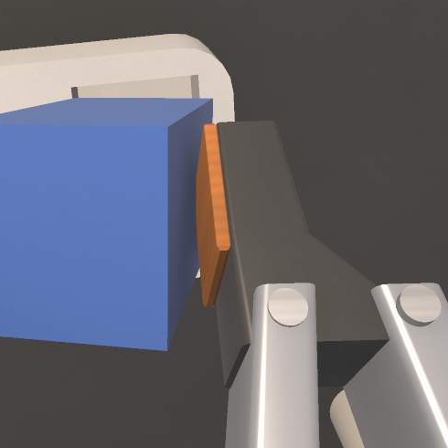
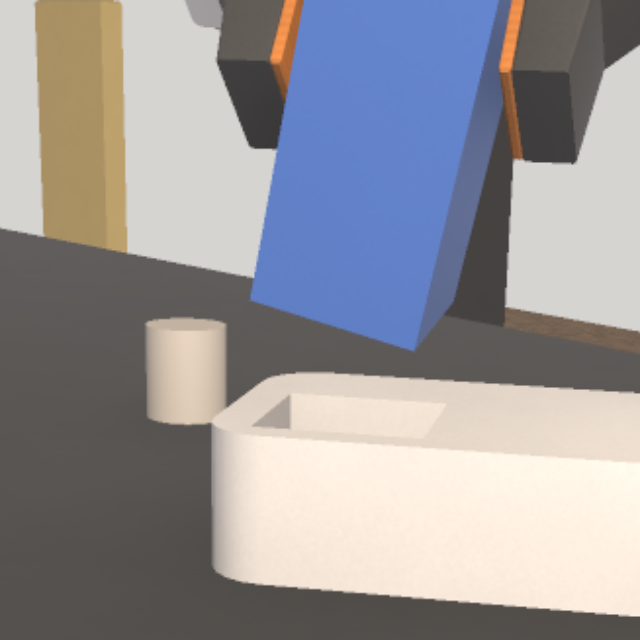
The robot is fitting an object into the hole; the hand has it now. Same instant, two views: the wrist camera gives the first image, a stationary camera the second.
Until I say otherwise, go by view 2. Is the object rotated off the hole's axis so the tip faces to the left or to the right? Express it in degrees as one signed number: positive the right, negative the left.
-10
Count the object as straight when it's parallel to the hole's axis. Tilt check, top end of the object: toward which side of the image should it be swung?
Left
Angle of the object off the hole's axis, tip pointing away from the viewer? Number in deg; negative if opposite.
12
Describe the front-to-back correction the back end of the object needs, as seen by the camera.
Leaning away from the camera
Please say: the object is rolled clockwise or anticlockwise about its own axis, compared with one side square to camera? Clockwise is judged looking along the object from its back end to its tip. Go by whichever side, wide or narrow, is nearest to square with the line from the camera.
clockwise
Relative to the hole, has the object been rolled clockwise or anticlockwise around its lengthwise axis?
clockwise
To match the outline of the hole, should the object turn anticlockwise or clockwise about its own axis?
anticlockwise
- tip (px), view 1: x=143, y=166
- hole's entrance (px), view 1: x=140, y=142
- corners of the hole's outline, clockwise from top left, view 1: x=70, y=87, x=198, y=74, x=205, y=194, x=85, y=205
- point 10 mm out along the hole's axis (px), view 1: x=141, y=155
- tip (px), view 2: x=355, y=300
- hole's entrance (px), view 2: x=353, y=414
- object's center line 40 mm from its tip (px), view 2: x=409, y=51
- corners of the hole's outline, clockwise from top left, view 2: x=250, y=426, x=291, y=393, x=447, y=403, x=423, y=438
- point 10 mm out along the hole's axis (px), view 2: x=354, y=354
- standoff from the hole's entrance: 18.9 mm
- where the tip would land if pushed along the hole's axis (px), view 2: x=353, y=415
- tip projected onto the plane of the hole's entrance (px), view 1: x=139, y=140
